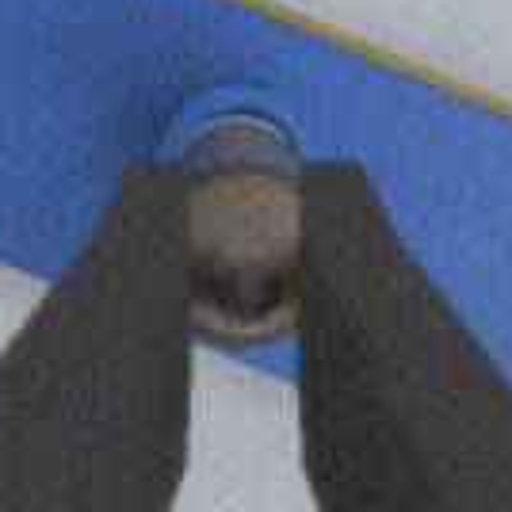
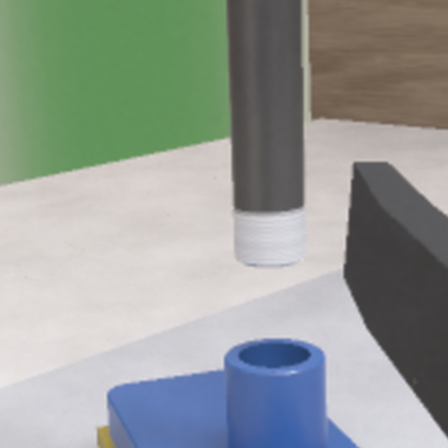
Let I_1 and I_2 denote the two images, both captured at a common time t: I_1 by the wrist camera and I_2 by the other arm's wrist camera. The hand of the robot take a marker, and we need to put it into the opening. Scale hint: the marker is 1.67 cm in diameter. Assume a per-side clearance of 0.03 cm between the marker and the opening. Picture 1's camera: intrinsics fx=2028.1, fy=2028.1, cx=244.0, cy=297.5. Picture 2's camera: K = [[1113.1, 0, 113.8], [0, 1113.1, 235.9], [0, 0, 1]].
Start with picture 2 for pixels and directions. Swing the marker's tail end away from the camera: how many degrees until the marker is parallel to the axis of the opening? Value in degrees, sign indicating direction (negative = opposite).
0
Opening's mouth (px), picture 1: (239, 165)
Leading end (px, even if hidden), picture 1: (237, 177)
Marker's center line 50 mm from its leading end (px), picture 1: (239, 209)
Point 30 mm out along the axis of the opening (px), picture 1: (239, 181)
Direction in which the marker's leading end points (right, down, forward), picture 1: [-0.01, -0.13, 0.99]
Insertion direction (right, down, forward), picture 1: [0.00, -0.14, 0.99]
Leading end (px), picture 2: (270, 259)
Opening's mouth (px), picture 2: (274, 354)
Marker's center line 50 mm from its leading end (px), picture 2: (264, 44)
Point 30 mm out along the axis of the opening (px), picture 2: (269, 233)
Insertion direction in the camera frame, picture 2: [0.07, 0.97, 0.24]
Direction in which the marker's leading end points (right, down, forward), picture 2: [0.06, 0.97, 0.25]
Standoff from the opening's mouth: 23.8 mm
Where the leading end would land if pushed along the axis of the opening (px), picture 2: (273, 354)
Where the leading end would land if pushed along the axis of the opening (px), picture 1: (238, 164)
